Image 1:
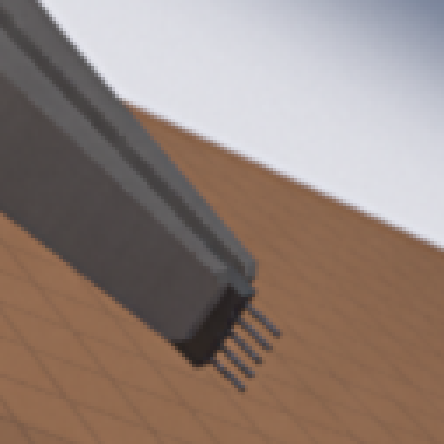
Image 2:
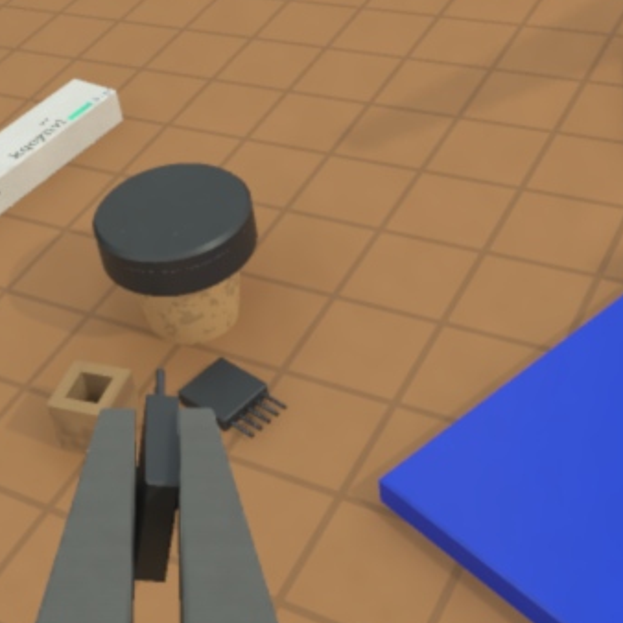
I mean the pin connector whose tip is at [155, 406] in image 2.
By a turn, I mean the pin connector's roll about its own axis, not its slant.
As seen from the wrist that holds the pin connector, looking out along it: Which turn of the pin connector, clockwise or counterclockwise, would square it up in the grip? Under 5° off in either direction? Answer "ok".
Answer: counterclockwise

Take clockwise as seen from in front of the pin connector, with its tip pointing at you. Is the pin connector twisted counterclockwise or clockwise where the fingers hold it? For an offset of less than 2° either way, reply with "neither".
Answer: counterclockwise

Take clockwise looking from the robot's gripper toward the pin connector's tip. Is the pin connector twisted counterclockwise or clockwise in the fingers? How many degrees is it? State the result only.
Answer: clockwise, 6°

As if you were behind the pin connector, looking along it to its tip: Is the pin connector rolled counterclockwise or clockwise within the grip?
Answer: clockwise
